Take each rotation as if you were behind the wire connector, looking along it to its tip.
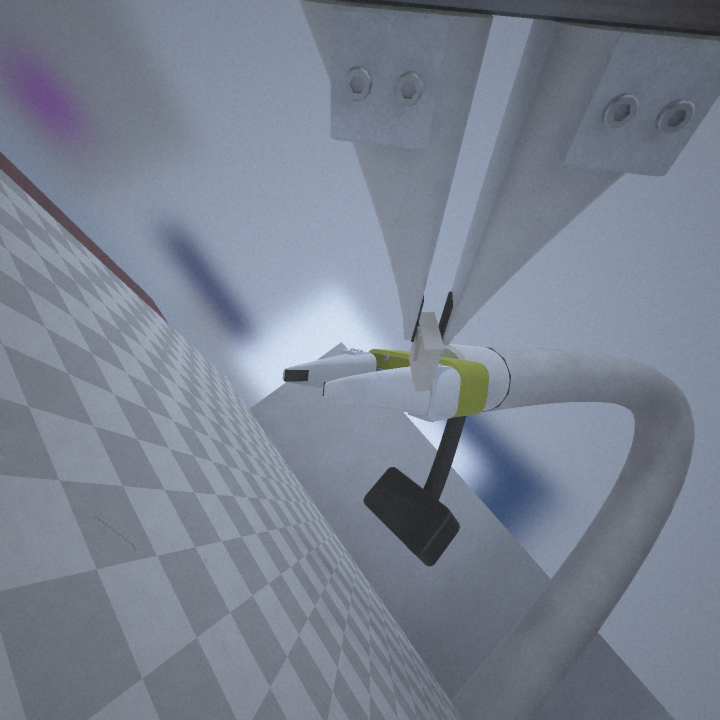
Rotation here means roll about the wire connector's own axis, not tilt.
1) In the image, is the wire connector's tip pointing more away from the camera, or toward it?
away
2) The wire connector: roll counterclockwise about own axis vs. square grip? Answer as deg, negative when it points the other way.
11
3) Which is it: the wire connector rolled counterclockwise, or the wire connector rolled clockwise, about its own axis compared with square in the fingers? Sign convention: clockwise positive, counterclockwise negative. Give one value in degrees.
-11
